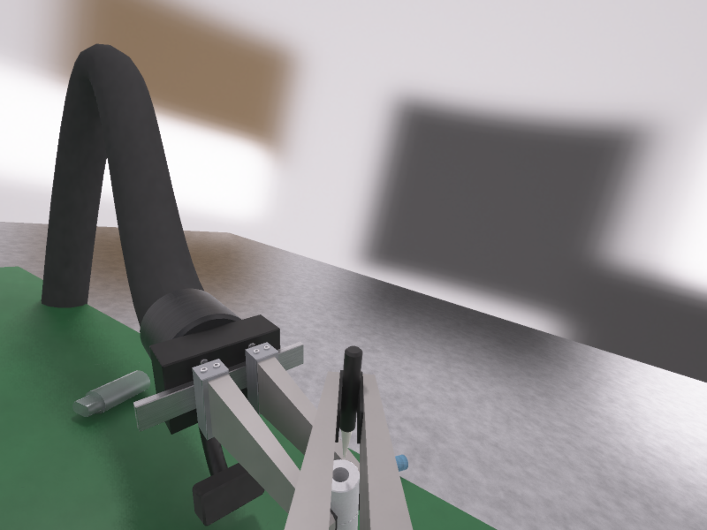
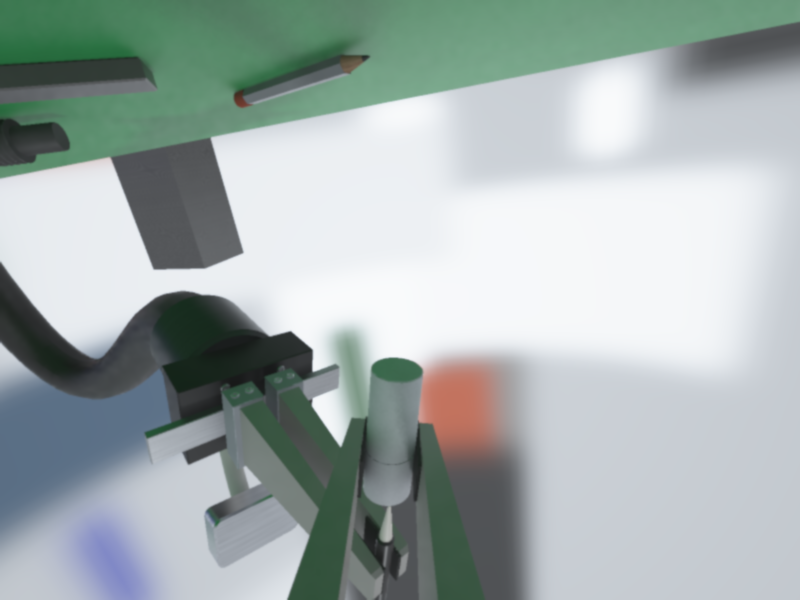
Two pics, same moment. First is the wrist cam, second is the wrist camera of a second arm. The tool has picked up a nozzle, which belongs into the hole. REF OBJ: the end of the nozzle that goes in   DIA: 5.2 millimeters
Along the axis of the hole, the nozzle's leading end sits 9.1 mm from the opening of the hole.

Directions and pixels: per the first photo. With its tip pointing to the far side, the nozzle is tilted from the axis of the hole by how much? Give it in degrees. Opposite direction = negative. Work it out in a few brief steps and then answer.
Tip at (344, 456)
50 mm back along its center line: (352, 362)
If it were straight, that would be at (346, 357)
The difference has a component of 5.2 px to the near side
At about 1.32 px/mm, that's 5.2 / 1.32 = 3.9 mm
Its tail end leans asin(3.9 / 50) = 4° that way, so its tip points to the far side
=> 4

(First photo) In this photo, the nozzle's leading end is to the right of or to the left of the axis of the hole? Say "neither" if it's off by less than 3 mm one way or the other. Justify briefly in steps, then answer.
Tip at (344, 456), hole at (340, 474)
Gap along the axis ≈ 9.1 mm
Pushed straight in, it lands at (343, 473)
Its miss has a component of 3.5 px right
Scale that way ≈ 2.21 px/mm
Offset = 3.5 / 2.21 = 1.6 mm
=> neither

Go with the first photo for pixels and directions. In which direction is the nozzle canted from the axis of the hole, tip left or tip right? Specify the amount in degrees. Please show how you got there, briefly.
Tip at (344, 456)
50 mm back along its center line: (352, 362)
If it were straight, that would be at (346, 357)
The difference has a component of 5.8 px right
At about 2.48 px/mm, that's 5.8 / 2.48 = 2.3 mm
Its tail end leans asin(2.3 / 50) = 3° that way, so its tip points left
=> Left, 3 degrees
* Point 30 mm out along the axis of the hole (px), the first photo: (341, 418)
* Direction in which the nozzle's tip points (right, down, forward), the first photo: [-0.08, 0.94, 0.34]
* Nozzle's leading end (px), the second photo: (389, 505)
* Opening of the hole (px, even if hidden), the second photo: (386, 487)
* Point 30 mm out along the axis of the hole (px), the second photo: (381, 547)
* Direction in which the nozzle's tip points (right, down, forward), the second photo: [0.10, -0.91, -0.39]
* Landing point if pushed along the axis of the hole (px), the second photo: (391, 486)

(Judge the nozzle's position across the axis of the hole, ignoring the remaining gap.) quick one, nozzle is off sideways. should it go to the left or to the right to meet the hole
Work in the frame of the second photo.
to the left

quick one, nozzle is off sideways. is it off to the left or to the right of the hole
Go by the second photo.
to the right
